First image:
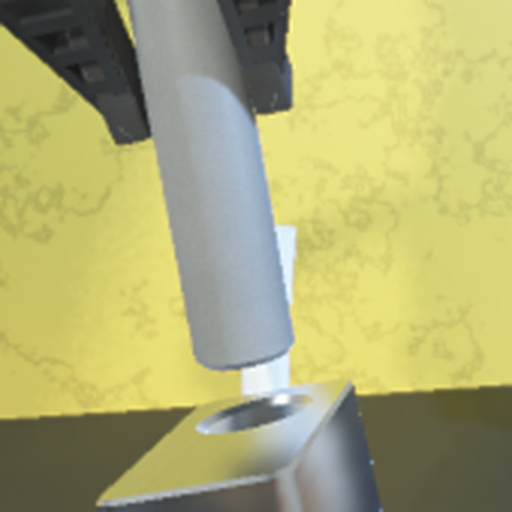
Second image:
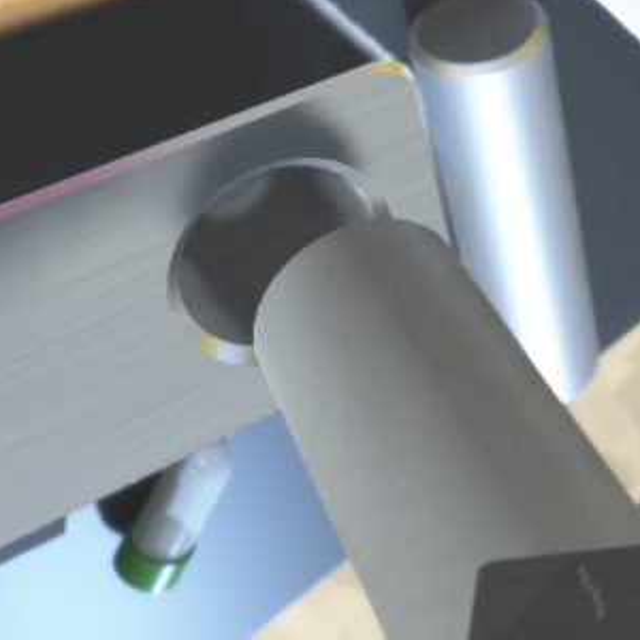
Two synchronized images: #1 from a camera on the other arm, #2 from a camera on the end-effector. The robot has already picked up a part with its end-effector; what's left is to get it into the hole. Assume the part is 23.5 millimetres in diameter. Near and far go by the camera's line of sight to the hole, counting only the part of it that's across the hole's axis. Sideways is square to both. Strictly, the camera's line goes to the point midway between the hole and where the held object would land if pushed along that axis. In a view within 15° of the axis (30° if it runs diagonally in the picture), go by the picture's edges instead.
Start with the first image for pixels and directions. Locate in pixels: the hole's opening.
[255, 413]
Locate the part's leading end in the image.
[246, 357]
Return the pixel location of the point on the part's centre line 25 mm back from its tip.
[227, 252]
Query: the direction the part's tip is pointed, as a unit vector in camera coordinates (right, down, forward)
[0.15, 0.98, 0.16]
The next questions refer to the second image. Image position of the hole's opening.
[286, 263]
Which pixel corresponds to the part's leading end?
[355, 300]
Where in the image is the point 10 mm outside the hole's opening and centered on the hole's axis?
[316, 306]
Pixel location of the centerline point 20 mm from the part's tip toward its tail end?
[423, 416]
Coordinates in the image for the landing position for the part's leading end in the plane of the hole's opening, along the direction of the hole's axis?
[316, 248]
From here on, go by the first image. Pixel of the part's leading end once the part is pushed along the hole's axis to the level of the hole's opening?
[258, 408]
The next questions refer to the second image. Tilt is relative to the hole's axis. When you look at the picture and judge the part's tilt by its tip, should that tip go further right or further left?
The tip should go further left.
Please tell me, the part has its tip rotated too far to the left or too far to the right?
Too far to the right.
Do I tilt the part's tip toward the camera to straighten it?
No.
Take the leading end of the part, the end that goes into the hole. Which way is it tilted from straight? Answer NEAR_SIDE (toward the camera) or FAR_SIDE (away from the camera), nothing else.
NEAR_SIDE
